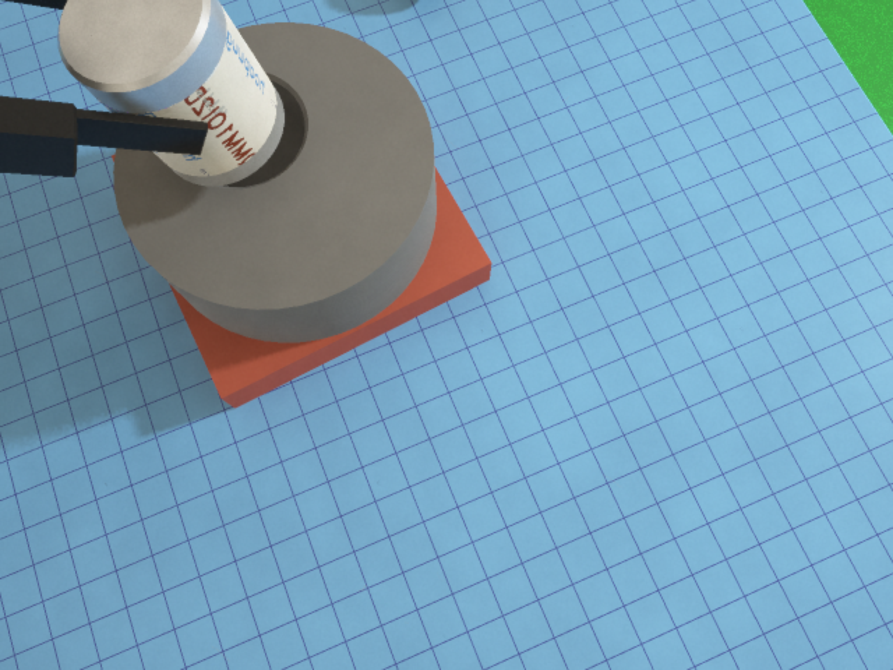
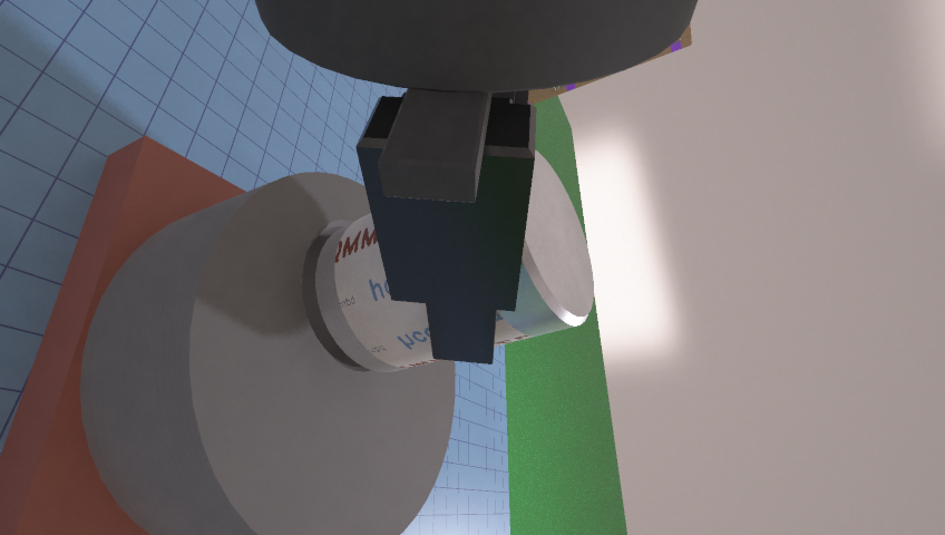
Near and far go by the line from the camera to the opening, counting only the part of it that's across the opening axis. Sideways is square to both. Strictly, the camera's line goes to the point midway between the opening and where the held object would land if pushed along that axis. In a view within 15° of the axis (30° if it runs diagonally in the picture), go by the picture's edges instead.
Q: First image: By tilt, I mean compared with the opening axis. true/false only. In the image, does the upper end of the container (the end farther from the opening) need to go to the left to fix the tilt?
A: false
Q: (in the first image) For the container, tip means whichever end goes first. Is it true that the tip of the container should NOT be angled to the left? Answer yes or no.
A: no
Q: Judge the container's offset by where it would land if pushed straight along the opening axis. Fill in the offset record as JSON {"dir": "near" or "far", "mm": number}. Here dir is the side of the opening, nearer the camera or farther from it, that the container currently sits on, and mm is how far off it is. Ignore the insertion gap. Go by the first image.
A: {"dir": "near", "mm": 6.1}
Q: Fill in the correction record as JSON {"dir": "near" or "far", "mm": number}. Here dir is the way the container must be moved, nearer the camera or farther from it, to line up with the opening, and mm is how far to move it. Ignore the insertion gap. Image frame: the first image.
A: {"dir": "far", "mm": 6.1}
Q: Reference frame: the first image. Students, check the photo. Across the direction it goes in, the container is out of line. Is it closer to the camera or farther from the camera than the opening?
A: Closer
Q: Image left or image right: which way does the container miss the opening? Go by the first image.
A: Image left
